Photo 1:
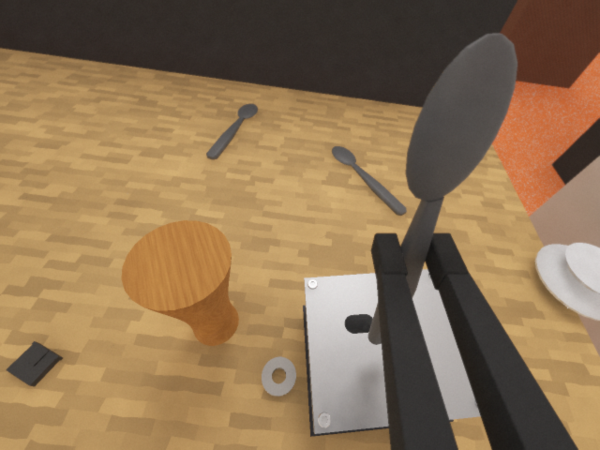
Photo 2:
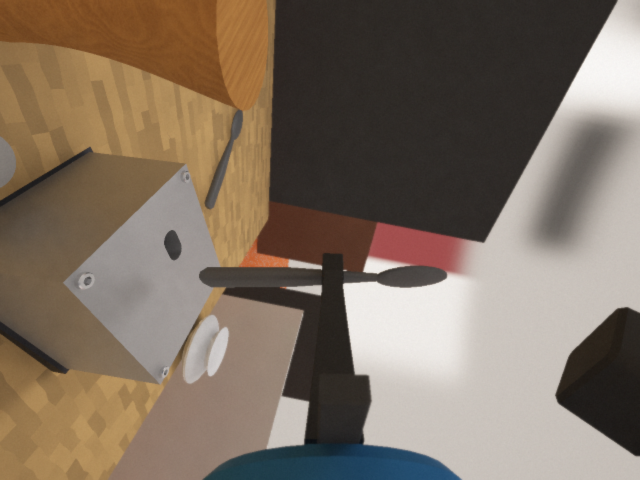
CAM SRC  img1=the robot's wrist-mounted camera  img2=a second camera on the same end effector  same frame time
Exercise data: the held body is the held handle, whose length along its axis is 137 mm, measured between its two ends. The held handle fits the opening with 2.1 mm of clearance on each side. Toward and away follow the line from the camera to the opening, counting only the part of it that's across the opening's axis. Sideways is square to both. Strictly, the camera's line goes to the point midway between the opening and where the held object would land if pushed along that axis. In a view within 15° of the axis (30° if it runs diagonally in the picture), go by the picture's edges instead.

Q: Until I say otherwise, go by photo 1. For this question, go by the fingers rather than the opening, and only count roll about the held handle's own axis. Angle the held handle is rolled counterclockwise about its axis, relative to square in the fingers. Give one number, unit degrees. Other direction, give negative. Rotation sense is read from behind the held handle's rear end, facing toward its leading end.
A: 19.4
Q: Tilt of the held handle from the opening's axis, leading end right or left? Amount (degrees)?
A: right, 6.8 degrees
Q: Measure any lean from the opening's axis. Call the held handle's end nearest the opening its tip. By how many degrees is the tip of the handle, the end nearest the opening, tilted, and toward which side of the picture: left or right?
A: 6.8° to the right
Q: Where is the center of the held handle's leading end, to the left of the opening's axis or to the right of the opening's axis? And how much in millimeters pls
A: right, 14.1 mm
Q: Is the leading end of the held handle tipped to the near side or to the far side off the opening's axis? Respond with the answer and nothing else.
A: near side
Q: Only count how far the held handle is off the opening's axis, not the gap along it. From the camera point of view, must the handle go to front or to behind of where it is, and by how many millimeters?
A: To behind, 7.9 mm
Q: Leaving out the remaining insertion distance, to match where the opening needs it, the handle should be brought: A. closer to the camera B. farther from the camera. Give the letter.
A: B
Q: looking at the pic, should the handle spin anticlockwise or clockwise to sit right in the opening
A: clockwise
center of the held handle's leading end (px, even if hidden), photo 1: [380, 338]
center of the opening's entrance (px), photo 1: [359, 323]
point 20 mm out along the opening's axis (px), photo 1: [364, 313]
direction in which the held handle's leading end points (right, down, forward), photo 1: [0.00, 0.73, 0.68]
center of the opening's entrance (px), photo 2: [173, 245]
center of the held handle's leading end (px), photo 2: [202, 277]
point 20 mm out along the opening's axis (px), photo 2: [206, 250]
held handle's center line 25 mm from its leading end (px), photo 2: [248, 277]
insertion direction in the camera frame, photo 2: [-0.99, -0.13, 0.06]
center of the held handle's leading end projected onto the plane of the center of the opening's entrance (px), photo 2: [161, 271]
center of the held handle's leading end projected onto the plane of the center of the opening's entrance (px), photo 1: [372, 348]
